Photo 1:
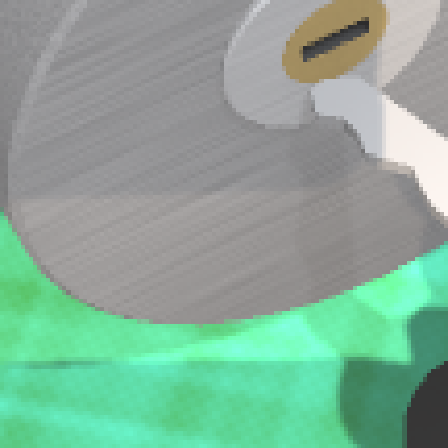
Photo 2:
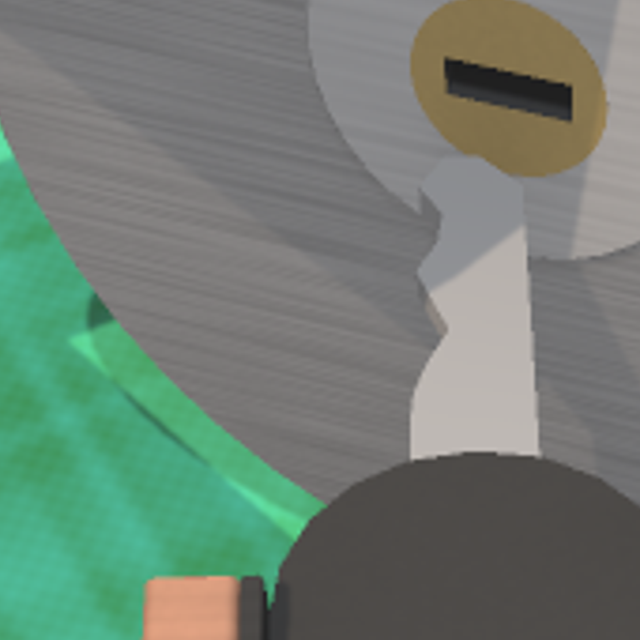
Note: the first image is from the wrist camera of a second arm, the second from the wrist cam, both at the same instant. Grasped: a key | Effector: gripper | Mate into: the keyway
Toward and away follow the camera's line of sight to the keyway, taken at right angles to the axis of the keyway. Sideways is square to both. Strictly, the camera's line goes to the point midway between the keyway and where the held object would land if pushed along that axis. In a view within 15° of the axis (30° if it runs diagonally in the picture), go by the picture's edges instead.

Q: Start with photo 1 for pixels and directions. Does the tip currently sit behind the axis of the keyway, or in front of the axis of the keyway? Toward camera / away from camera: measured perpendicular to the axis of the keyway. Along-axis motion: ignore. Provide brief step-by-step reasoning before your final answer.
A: Photo 1: tip at (317, 90), keyway at (335, 39)
Photo 2: tip at (462, 169), keyway at (508, 89)
Let g be the gap along the axis, d the offset away from photo 1's camera, and s the offset to the right in photo 1
s ≈ -5.4 mm
In photo 1 it looks 3.9 mm out along the axis: 0.82 g + 0.57 d + 0.01 s = 3.9
In photo 2 it looks -0.5 mm across the axis (right is positive): 0.62 d + 0.79 s = -0.5
Solving: g = 0.6 mm, d = 6.1 mm
Answer: behind
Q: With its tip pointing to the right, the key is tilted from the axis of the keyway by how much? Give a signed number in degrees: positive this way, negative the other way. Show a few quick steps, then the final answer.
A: Tip at (317, 90)
20 mm back along its center line: (439, 178)
If it were straight, that would be at (395, 205)
The difference has a component of 51.1 px to the right
At about 8.29 px/mm, that's 51.1 / 8.29 = 6.2 mm
Its back end leans asin(6.2 / 20) = 18° that way, so its tip points to the left
Answer: -18
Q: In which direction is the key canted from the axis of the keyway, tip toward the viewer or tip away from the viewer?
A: toward
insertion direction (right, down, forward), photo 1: [-0.50, -0.71, 0.49]
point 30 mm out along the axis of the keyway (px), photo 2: (368, 388)
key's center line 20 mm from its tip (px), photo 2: (471, 375)
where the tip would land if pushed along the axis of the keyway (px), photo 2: (465, 163)
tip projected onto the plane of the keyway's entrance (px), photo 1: (315, 86)
